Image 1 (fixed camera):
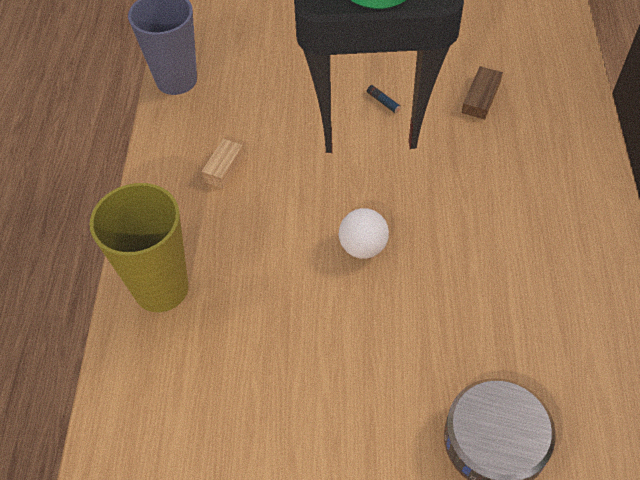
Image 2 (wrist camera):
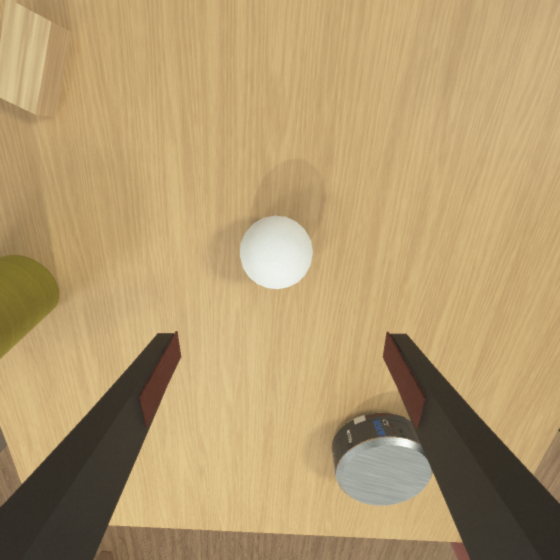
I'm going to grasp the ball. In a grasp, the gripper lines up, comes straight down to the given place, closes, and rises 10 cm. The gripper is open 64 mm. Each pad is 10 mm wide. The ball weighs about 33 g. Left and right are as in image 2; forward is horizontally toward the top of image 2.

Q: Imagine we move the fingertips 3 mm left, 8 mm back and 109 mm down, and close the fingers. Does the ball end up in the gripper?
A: Yes.

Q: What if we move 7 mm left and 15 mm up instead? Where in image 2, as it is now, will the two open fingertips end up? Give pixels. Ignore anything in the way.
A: (136, 375) and (373, 376)

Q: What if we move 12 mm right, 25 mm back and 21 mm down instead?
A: (231, 365) and (390, 365)

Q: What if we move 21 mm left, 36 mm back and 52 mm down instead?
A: (177, 344) and (303, 345)

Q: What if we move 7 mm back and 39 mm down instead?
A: (208, 305) and (355, 305)

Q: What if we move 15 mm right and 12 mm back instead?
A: (231, 373) and (427, 374)

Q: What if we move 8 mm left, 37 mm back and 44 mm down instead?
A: (199, 355) and (330, 356)

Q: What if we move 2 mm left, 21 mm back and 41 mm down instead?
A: (207, 330) and (346, 330)

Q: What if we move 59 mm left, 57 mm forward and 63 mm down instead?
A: (68, 145) and (217, 145)
